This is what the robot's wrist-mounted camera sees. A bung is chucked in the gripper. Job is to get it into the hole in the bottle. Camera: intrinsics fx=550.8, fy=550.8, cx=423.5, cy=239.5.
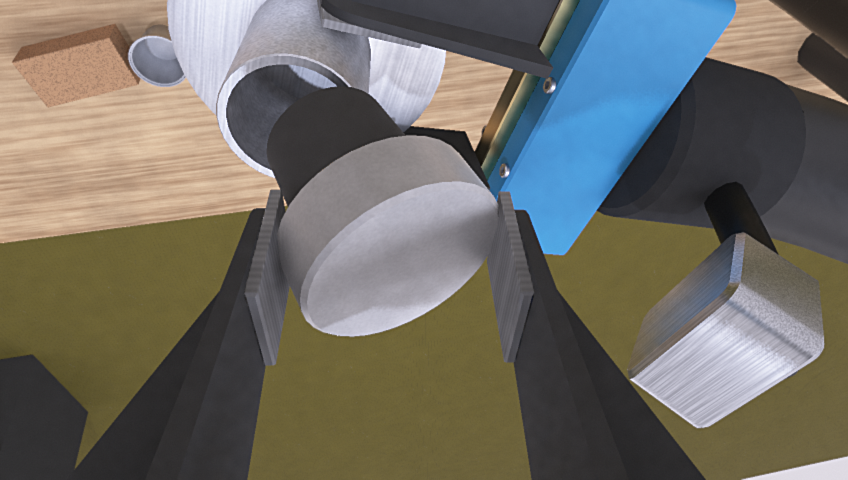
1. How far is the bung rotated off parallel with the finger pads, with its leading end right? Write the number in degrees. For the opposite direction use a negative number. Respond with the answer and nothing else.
-26

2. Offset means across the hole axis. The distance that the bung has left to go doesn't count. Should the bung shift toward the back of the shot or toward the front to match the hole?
Toward the back

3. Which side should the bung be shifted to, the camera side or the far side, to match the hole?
The far side, 4.9 mm.

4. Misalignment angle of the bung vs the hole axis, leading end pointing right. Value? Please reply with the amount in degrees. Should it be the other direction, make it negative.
-27

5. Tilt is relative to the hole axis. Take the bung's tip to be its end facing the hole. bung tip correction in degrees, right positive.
27

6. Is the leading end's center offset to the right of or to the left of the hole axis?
right
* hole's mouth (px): (292,124)
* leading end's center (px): (328,141)
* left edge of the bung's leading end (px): (267,144)
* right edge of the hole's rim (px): (355,139)
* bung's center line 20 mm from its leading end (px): (362,195)
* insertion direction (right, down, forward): [-0.04, -0.69, 0.72]
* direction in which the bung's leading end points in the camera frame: [-0.47, -0.71, 0.53]
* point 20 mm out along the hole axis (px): (281,171)
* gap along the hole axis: 10.8 mm
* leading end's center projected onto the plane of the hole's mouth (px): (331,117)
